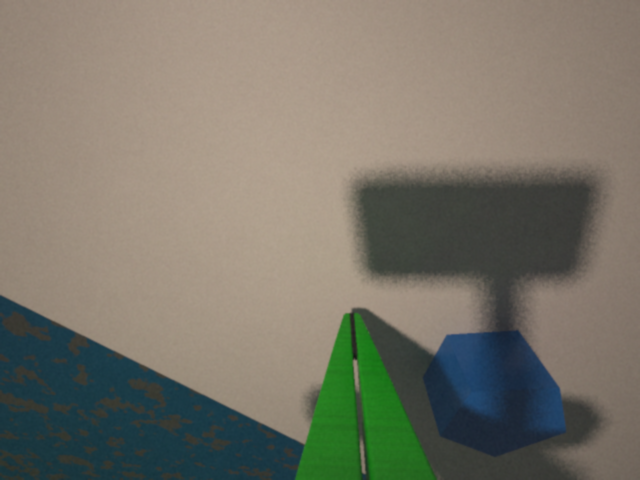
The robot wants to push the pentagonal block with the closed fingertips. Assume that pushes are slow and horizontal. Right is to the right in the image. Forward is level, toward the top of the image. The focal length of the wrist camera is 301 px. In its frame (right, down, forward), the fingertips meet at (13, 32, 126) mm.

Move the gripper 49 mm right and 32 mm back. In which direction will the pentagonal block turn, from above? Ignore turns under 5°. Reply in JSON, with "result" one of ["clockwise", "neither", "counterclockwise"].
{"result": "neither"}

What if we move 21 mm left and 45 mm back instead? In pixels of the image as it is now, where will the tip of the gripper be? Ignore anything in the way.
(303, 383)
